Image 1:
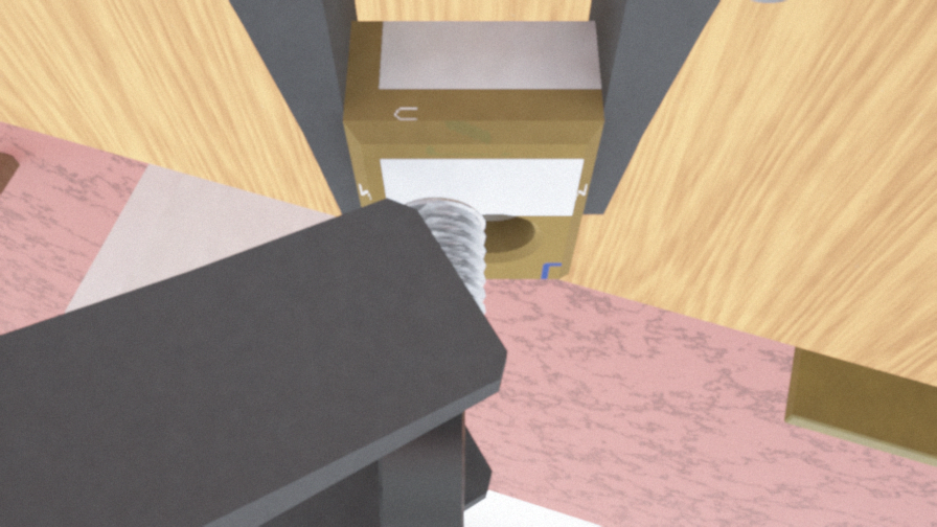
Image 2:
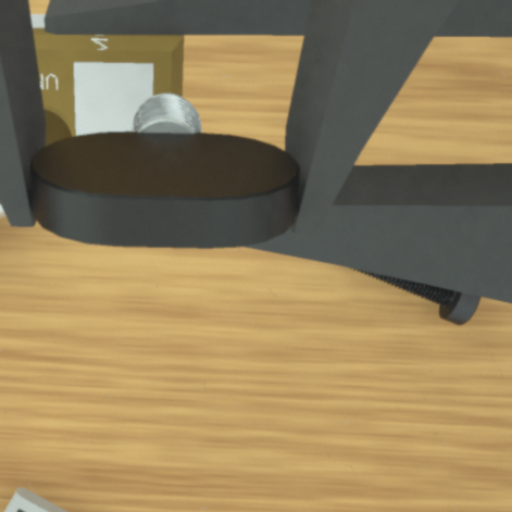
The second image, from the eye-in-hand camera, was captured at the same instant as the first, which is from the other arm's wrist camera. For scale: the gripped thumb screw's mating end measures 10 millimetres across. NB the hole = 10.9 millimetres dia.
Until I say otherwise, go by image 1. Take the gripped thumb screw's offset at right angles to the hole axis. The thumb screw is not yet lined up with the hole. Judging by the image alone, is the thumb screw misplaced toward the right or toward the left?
Toward the left
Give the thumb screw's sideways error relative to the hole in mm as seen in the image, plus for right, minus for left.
-6.4 mm
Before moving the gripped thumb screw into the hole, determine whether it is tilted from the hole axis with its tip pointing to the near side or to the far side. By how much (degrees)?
0°
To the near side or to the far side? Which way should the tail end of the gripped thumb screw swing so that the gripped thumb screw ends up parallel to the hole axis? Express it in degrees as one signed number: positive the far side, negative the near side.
0
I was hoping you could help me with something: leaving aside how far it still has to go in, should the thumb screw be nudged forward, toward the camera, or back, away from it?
back
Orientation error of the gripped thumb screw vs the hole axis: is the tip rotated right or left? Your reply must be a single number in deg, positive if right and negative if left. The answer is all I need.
1
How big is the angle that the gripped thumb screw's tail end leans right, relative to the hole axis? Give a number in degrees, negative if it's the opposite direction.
-1
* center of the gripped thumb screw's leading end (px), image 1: [437, 220]
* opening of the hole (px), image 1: [493, 239]
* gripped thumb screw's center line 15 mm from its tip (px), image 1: [433, 357]
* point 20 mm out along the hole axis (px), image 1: [495, 387]
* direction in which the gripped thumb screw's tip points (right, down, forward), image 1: [0.01, -0.89, 0.46]
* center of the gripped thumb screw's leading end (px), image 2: [166, 125]
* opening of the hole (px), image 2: [37, 143]
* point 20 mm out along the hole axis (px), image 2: [16, 193]
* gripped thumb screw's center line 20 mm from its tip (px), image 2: [164, 176]
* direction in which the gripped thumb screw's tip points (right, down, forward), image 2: [0.02, -0.46, 0.89]
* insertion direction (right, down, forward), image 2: [0.02, -0.47, 0.88]
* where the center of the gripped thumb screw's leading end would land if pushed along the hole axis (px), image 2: [167, 106]
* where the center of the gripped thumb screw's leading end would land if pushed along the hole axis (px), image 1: [438, 147]
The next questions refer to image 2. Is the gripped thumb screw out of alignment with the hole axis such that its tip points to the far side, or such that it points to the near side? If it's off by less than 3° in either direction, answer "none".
none
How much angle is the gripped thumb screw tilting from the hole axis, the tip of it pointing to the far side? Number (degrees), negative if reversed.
0
